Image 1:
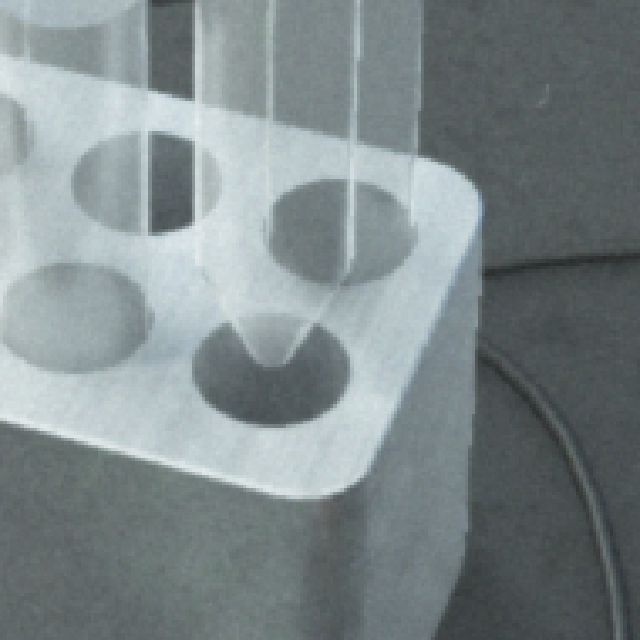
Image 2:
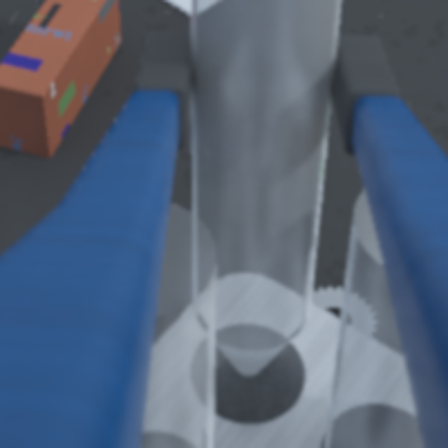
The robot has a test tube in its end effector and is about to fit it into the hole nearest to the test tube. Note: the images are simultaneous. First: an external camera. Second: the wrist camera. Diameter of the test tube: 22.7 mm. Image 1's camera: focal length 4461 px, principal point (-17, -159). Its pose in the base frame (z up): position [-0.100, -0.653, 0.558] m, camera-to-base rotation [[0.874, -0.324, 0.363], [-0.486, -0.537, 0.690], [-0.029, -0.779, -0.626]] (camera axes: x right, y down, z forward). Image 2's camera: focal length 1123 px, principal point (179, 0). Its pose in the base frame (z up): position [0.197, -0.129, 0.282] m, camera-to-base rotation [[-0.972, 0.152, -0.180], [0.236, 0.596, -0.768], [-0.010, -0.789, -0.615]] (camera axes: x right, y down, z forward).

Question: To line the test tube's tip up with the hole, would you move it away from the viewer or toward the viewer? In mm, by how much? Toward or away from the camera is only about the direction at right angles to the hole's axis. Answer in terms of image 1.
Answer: Toward, 0.1 mm
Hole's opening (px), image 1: (271, 369)
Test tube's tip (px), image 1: (271, 353)
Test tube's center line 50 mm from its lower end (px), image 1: (275, 103)
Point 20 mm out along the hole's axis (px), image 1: (273, 272)
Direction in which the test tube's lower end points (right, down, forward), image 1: [0.03, 0.78, 0.63]
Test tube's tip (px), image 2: (248, 363)
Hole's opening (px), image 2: (247, 372)
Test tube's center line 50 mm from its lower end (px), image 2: (256, 196)
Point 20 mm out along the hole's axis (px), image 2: (250, 312)
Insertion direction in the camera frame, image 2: [0.01, 0.79, 0.61]
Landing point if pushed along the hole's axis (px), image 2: (247, 372)
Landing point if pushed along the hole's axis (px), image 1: (271, 369)
